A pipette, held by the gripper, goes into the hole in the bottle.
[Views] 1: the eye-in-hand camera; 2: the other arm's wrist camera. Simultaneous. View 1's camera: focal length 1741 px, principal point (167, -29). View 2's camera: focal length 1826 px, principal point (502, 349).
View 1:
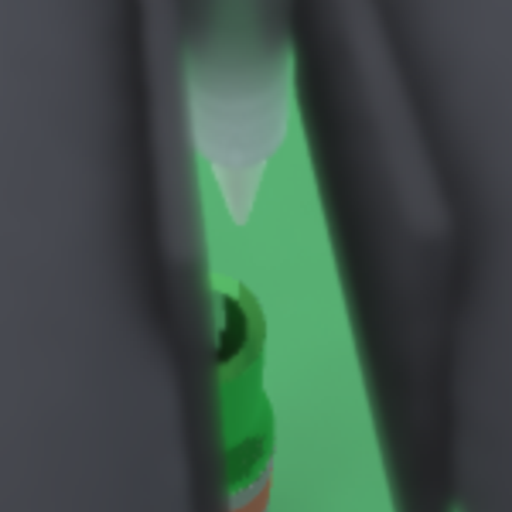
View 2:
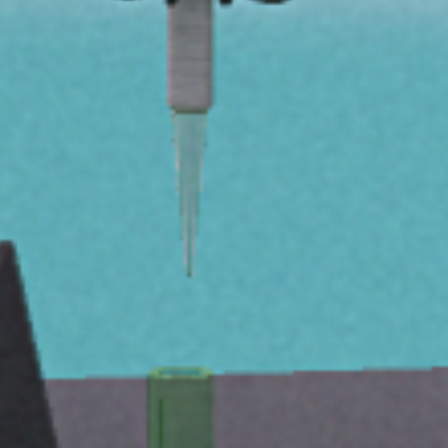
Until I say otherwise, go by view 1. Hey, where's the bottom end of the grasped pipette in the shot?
(240, 219)

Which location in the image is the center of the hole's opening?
(209, 328)

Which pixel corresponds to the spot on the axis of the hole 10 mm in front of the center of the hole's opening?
(208, 294)

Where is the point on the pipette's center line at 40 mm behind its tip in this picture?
(233, 39)

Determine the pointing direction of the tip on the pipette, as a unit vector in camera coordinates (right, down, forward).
[0.05, 0.39, 0.92]

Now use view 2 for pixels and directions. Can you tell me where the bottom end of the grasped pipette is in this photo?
(189, 275)

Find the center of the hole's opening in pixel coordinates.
(181, 372)

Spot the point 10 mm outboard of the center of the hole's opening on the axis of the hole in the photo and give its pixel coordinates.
(181, 304)

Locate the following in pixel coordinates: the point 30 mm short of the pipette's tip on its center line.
(189, 70)

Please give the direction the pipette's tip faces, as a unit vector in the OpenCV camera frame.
[-0.05, 0.97, 0.24]

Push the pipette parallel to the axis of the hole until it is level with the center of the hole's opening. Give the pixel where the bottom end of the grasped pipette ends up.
(189, 364)

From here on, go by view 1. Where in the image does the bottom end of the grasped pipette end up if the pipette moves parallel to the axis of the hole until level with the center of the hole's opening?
(239, 269)

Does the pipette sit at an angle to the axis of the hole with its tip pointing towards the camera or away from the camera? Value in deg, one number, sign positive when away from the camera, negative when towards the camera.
4

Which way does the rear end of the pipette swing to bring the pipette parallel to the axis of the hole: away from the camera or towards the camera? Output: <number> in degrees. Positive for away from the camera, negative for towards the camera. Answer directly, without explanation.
4

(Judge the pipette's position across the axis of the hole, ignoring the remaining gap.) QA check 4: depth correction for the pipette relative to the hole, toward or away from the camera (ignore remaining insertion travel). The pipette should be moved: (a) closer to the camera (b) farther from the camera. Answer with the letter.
a

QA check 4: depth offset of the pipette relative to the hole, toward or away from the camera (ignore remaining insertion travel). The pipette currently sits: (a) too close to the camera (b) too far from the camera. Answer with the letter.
b
